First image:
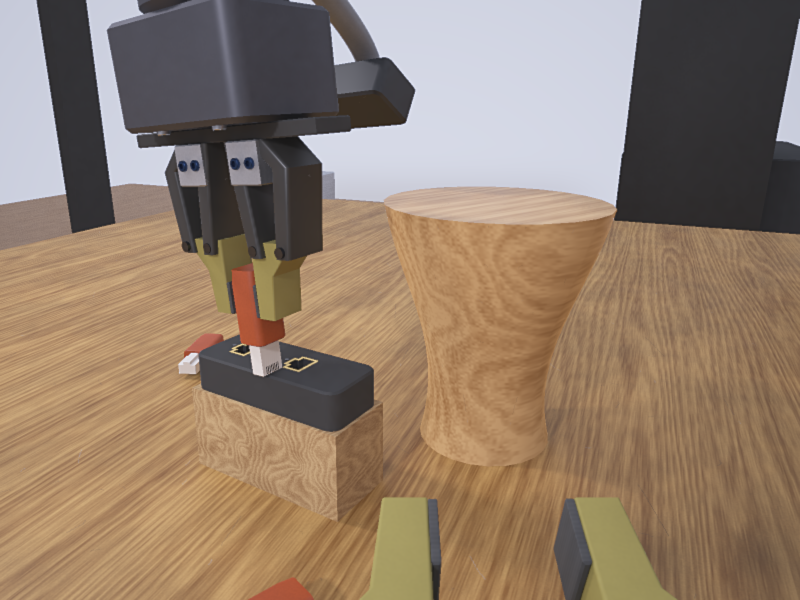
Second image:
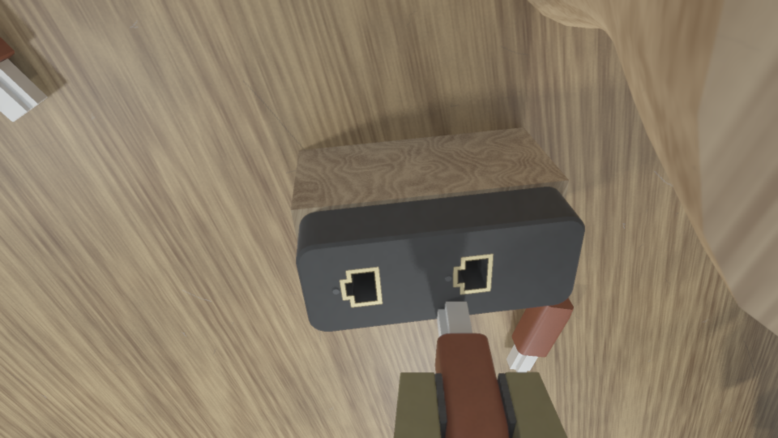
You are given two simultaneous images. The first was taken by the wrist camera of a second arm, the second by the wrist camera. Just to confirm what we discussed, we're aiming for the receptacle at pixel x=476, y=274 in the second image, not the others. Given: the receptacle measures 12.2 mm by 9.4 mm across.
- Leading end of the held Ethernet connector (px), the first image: [268, 371]
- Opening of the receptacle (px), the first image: [300, 364]
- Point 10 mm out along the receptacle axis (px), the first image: [300, 344]
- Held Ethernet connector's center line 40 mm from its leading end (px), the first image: [256, 286]
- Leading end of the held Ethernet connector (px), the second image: [454, 314]
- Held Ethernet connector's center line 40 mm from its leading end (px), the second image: [473, 430]
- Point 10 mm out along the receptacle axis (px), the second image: [484, 297]
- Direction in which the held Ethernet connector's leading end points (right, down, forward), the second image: [0.00, -0.57, 0.82]
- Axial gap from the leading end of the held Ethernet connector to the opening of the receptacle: 1 mm
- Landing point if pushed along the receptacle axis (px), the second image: [454, 313]
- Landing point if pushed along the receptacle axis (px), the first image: [268, 372]
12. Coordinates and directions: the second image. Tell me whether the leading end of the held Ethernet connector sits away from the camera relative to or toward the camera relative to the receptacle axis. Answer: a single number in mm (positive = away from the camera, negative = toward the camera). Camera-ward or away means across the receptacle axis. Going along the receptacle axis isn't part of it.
+13
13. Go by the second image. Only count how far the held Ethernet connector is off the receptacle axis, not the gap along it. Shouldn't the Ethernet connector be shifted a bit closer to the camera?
Yes
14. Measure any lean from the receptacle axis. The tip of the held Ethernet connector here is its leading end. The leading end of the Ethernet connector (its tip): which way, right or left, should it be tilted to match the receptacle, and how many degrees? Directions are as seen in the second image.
Left, 5°
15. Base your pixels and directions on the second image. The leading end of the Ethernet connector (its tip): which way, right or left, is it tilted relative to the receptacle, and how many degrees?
Right, 5°
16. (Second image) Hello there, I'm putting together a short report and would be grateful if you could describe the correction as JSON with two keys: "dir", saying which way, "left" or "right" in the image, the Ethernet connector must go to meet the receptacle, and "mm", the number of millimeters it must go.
{"dir": "right", "mm": 10}
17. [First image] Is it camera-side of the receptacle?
Yes.
